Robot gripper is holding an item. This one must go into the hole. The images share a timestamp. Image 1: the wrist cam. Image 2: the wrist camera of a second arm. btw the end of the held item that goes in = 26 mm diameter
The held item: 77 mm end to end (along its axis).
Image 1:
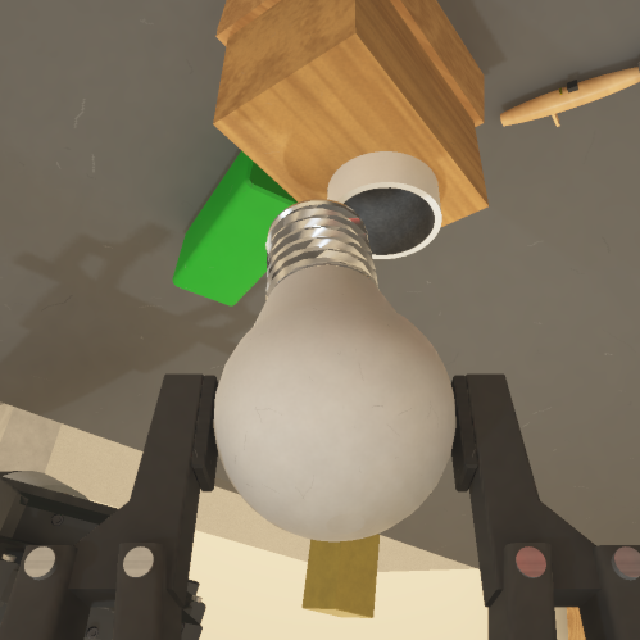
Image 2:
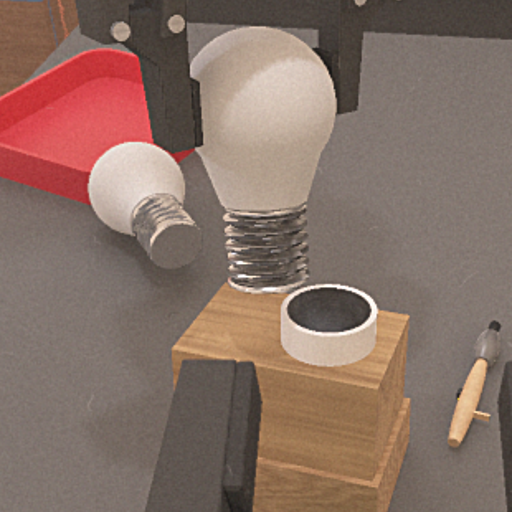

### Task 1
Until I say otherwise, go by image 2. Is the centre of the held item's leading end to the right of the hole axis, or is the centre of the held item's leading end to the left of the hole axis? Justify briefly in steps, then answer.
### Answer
Leading end at (268, 282), hole at (329, 309)
Gap along the axis ≈ 12.4 mm
Pushed straight in, it lands at (269, 315)
Its miss has a component of 59.9 px to the left
Scale that way ≈ 3.14 px/mm
Offset = 59.9 / 3.14 = 19.1 mm
=> Left
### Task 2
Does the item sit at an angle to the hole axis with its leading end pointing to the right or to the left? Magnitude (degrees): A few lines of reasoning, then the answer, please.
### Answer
Leading end at (268, 282)
50 mm back along its center line: (259, 121)
If it were straight, that would be at (266, 130)
The difference has a component of 8.5 px to the left
At about 3.48 px/mm, that's 8.5 / 3.48 = 2.4 mm
Its tail end leans asin(2.4 / 50) = 3° that way, so its leading end points to the right
=> Right, 3°
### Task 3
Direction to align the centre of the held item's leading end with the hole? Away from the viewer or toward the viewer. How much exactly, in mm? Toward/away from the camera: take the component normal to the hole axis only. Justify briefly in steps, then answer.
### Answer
Image 2: leading end at (268, 282), hole at (329, 309)
Image 1: leading end at (317, 238), hole at (384, 223)
Let g be the gap along the axis, d the offset away from image 2's camera, and s the offset to the right in image 2
s ≈ -19.0 mm
In image 2 it looks 8.0 mm out along the axis: 0.84 g + 0.54 d + 0.02 s = 8.0
In image 1 it looks 2.9 mm out along the axis: 0.75 g - 0.5 d + 0.44 s = 2.9
Solving: g = 12.4 mm, d = -3.8 mm
=> Away, 3.8 mm
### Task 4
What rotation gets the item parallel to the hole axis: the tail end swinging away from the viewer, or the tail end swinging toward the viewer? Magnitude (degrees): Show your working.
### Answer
If it were straight, the item would be seen about 59° from end-on
It's seen about 72° from end-on
Its tail end leans 72 - 59 = 13° away from the viewer, so its leading end points toward the viewer
=> Toward, 13°
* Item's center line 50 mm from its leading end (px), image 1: (332, 395)
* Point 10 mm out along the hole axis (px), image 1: (385, 251)
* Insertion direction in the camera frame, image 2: [-0.05, 0.88, 0.48]
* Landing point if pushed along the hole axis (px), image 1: (318, 202)
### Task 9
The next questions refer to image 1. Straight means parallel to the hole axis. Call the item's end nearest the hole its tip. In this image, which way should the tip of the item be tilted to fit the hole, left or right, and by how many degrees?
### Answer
Right, 5 degrees
